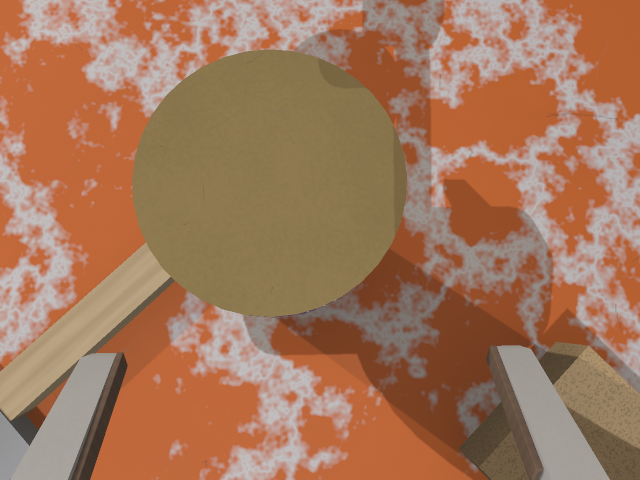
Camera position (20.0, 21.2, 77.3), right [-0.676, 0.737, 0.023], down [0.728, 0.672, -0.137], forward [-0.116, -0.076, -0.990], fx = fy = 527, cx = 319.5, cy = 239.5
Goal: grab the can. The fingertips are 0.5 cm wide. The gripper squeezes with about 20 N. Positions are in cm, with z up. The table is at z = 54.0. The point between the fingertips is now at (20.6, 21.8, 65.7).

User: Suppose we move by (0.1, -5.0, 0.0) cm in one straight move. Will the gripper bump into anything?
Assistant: Yes.
